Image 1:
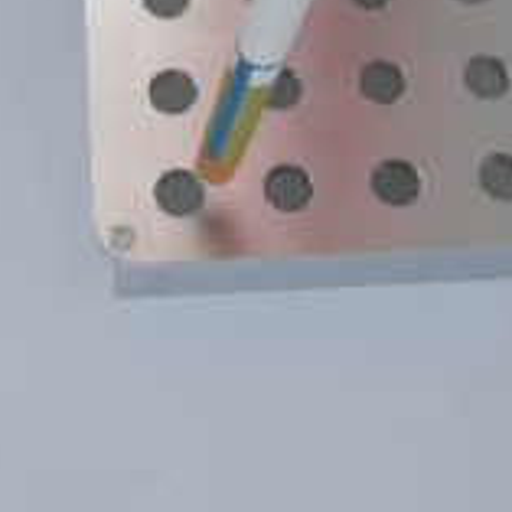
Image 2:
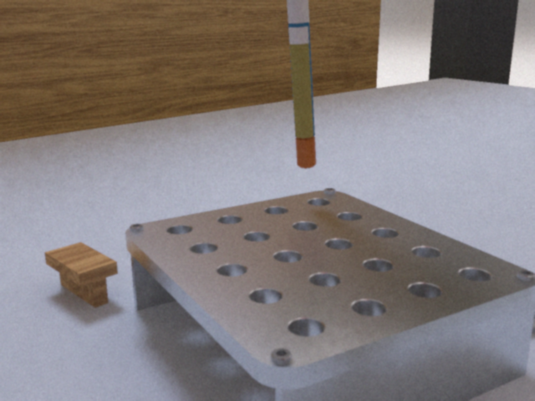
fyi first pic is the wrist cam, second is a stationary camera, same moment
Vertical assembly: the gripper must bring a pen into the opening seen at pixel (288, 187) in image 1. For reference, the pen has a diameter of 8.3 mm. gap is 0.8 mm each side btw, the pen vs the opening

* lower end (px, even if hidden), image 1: (215,166)
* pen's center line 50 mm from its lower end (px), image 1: (254,65)
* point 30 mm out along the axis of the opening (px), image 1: (303,135)
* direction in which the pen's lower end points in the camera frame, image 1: [-0.08, 0.43, 0.90]
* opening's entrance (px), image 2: (276,210)
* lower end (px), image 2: (306,166)
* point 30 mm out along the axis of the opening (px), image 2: (276,140)
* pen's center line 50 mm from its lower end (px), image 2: (300,46)
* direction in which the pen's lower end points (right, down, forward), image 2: [0.07, 0.94, 0.34]
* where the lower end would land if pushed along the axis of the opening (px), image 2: (306,203)
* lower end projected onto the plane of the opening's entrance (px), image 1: (211,194)

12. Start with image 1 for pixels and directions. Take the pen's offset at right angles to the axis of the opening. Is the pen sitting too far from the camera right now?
No

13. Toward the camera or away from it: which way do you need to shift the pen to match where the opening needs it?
Away

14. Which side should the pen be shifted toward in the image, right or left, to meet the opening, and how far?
Right, 14.8 mm

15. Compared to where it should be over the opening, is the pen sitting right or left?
left

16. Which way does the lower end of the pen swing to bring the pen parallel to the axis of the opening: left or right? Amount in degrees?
right, 4°

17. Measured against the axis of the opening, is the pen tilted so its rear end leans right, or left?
right

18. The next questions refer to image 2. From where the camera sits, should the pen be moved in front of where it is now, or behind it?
in front

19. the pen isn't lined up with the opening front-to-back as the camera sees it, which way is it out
back, away from the camera
